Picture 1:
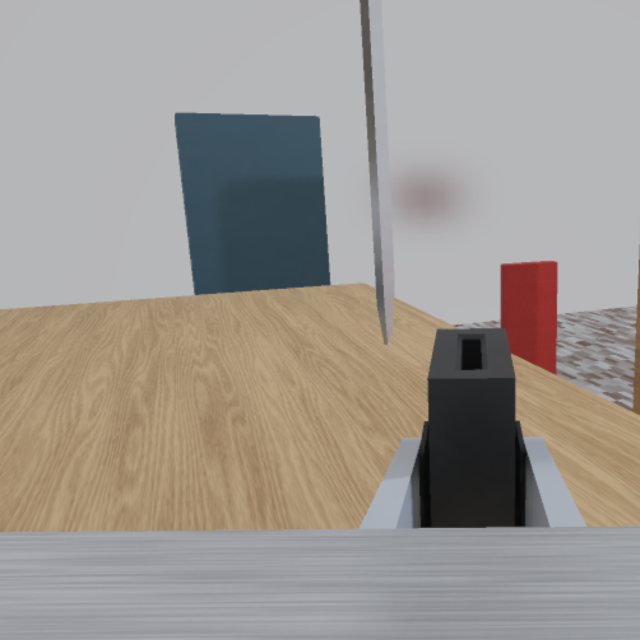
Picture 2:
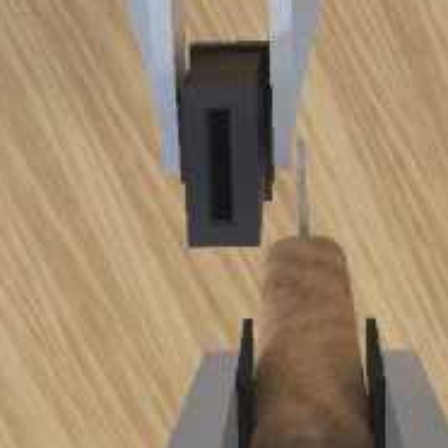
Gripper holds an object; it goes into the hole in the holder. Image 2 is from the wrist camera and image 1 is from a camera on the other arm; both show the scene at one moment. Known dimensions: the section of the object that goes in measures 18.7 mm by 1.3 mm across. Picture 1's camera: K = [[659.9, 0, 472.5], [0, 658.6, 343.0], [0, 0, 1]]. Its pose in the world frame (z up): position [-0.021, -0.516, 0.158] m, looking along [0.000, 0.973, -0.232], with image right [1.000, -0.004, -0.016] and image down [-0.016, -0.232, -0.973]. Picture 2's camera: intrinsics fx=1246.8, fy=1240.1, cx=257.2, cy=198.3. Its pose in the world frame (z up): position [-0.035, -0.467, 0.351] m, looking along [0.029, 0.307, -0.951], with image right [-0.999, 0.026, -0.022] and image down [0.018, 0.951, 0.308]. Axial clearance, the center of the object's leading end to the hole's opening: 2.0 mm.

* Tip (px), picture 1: [388, 337]
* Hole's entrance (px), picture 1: [471, 350]
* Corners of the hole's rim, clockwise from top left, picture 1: [461, 335], [480, 334], [482, 368], [460, 368]
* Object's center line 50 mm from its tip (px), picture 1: [373, 34]
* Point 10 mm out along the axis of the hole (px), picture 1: [470, 295]
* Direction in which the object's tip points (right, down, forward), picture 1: [0.01, 0.96, 0.28]
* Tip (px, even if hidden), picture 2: [301, 178]
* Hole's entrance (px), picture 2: [221, 167]
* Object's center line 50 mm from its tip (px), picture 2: [304, 262]
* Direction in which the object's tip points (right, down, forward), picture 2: [0.02, -0.26, 0.97]
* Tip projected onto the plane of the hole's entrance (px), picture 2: [301, 175]
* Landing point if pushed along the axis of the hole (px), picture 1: [389, 348]

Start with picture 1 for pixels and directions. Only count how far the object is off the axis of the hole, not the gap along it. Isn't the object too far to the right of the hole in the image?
No

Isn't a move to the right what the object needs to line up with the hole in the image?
Yes

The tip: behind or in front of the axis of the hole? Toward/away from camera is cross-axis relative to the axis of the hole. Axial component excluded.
Behind

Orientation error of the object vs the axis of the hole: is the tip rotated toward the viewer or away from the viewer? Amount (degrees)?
Away, 1°

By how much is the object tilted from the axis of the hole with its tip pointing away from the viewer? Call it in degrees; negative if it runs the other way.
1

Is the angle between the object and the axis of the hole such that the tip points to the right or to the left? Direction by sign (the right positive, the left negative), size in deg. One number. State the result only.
0
